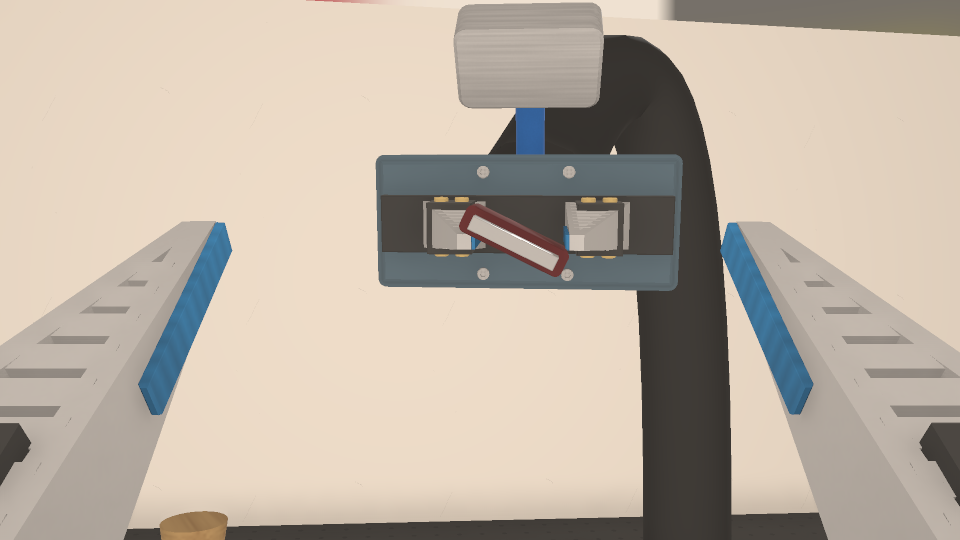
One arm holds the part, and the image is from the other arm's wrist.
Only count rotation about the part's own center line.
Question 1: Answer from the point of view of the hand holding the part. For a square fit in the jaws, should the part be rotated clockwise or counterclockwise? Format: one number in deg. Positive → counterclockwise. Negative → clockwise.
-26
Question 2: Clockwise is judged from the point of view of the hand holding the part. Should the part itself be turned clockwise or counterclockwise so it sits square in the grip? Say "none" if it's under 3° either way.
clockwise
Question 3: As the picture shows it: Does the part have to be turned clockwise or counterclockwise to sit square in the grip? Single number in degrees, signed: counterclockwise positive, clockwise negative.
26
